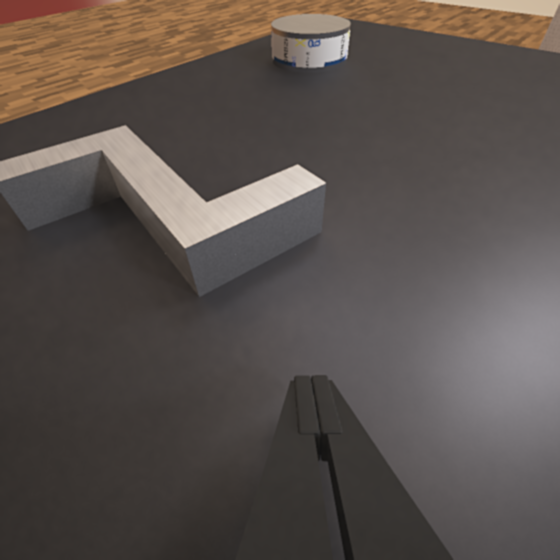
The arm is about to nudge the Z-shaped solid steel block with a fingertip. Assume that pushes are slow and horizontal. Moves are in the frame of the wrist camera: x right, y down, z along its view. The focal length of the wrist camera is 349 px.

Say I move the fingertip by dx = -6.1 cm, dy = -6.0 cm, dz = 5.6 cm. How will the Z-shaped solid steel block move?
It slides along with almost no turn.

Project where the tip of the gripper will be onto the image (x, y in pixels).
(180, 234)
